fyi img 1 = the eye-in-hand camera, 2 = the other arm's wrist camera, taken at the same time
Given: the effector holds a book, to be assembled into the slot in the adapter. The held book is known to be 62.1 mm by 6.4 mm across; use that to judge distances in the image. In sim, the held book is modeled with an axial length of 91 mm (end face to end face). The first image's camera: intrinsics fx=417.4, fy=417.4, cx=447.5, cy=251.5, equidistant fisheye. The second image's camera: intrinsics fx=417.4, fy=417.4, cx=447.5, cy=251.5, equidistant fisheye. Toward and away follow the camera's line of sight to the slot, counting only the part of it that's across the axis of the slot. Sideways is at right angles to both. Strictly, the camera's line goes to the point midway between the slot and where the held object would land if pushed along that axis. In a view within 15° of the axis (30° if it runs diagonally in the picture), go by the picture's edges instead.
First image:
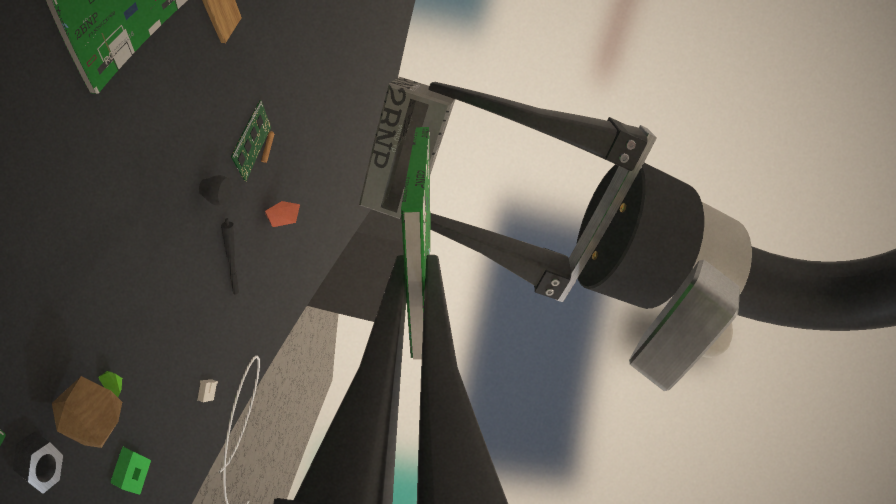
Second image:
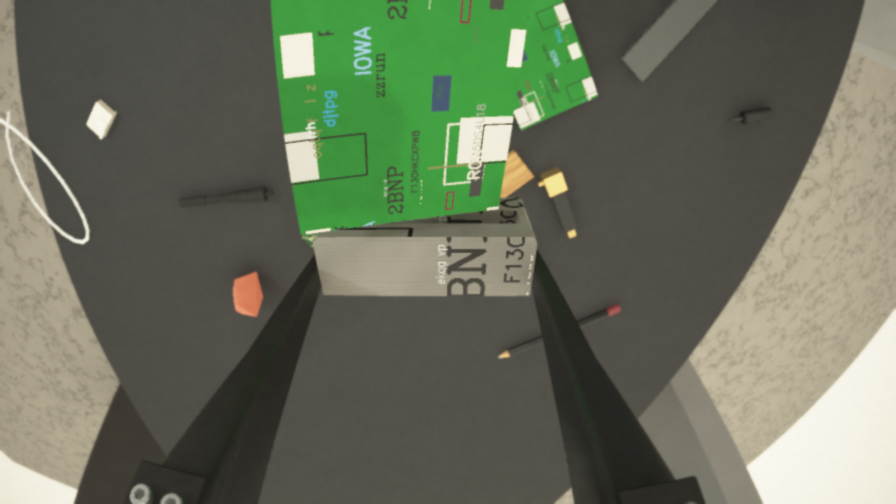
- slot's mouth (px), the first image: (402, 158)
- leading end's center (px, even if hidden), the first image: (423, 184)
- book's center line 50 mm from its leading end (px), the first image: (419, 232)
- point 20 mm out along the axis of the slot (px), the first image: (393, 173)
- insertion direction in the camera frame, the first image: [0.14, -0.54, 0.83]
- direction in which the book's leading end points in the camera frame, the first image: [-0.02, -0.53, 0.85]
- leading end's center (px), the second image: (401, 216)
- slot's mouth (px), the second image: (425, 216)
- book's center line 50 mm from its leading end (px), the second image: (403, 54)
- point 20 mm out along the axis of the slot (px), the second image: (424, 162)
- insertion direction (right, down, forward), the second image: [0.00, 0.85, 0.53]
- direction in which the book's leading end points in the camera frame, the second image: [-0.07, 0.75, 0.65]
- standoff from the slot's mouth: 8.2 mm
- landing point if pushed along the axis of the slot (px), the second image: (402, 238)
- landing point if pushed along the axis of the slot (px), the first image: (426, 178)

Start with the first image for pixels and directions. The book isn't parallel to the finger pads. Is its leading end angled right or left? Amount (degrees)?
0°

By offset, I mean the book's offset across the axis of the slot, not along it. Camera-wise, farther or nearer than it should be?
Farther

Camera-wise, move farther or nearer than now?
Nearer

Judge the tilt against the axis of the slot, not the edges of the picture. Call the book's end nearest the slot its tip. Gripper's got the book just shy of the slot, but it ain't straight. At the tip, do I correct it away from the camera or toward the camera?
Toward

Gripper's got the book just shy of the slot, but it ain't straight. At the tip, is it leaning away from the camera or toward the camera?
Away

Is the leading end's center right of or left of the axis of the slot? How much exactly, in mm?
right, 16.3 mm

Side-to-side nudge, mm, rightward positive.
-16.3 mm

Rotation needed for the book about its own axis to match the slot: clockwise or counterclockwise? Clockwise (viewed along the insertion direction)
clockwise

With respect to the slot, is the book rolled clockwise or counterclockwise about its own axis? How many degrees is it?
counterclockwise, 17°

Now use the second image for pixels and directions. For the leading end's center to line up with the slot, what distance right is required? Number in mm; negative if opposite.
7.9
